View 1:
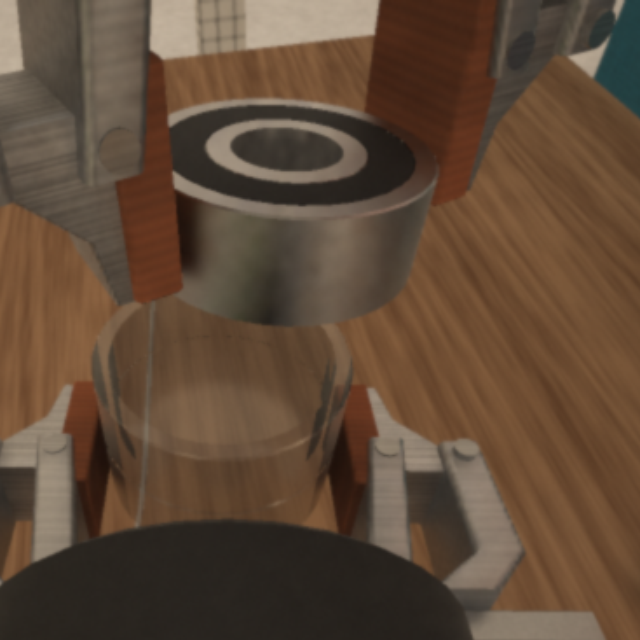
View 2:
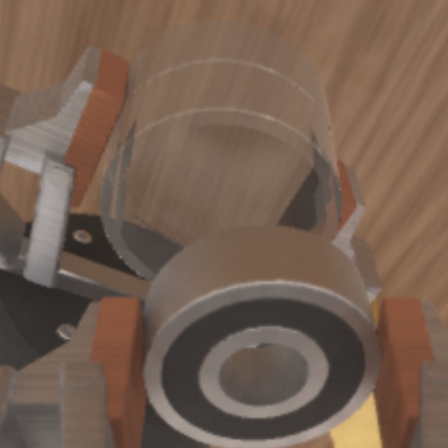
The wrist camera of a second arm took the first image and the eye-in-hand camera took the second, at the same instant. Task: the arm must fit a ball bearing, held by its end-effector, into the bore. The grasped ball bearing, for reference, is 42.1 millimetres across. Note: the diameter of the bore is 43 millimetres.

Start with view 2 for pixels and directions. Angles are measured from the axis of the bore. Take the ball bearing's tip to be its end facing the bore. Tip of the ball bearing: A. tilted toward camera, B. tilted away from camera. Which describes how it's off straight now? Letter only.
B
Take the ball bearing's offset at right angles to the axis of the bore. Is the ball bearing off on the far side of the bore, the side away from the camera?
Yes
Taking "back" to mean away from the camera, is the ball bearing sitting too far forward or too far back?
too far back
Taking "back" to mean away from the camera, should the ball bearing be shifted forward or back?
forward
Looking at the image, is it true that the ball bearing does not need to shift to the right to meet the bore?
Yes
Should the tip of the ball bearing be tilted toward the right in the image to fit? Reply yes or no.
yes
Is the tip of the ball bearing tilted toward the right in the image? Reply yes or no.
no
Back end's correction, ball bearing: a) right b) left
b
